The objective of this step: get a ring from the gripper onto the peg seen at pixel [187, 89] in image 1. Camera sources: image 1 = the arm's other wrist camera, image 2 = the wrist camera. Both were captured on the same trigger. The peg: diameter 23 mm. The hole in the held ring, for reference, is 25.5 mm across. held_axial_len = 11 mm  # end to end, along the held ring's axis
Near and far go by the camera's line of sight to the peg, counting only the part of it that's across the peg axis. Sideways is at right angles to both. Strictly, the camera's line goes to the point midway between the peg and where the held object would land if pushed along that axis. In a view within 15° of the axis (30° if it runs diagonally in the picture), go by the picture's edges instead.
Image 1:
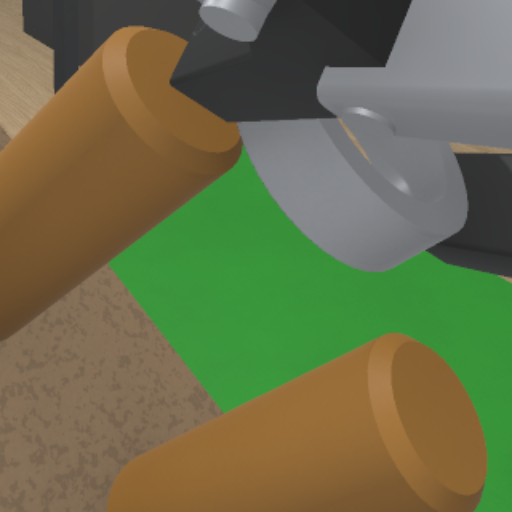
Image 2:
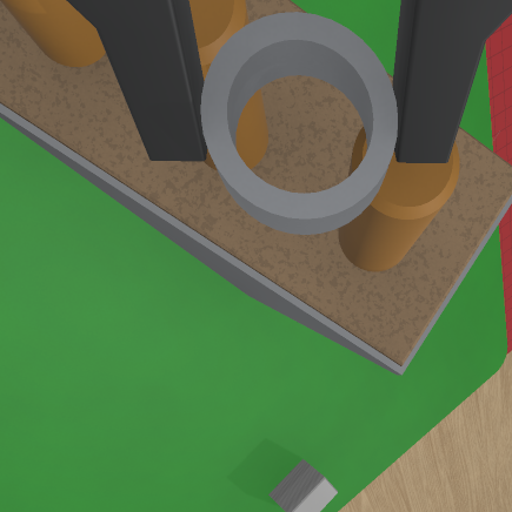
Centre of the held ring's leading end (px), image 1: [324, 158]
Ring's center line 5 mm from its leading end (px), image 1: [351, 139]
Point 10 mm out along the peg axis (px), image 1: [239, 42]
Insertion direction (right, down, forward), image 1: [-0.67, 0.53, 0.52]
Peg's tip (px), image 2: [408, 159]
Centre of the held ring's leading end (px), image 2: [302, 144]
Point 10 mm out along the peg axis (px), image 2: [417, 137]
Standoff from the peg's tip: 4 mm
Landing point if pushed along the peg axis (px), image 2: [302, 152]
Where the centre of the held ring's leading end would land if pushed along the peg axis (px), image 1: [305, 171]
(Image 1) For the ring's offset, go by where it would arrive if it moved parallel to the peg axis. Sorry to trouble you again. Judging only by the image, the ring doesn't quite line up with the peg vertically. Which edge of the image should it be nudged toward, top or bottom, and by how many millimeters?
Top, 19 mm
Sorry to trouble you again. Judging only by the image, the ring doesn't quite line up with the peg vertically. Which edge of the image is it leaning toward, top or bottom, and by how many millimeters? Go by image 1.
Bottom, 19 mm
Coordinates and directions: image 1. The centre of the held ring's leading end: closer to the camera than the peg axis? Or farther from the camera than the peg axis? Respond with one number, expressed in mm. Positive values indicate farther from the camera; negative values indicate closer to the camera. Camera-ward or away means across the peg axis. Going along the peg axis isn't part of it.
11
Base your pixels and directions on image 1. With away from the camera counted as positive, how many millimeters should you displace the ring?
-11 mm
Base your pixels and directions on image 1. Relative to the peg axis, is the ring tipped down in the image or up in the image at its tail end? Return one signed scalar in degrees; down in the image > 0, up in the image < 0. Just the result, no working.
0
